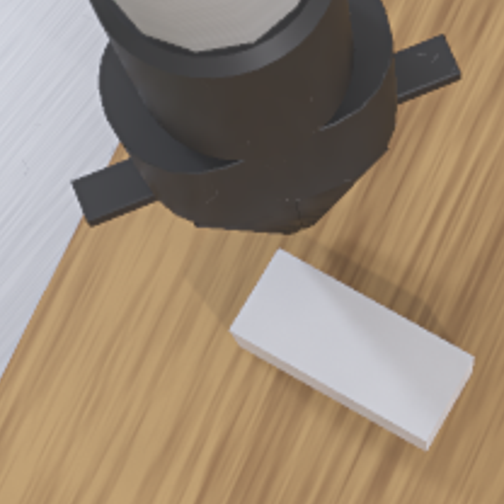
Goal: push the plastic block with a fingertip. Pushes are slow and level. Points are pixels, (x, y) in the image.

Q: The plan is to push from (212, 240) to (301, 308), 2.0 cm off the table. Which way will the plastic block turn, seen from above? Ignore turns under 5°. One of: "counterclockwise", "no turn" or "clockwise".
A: no turn
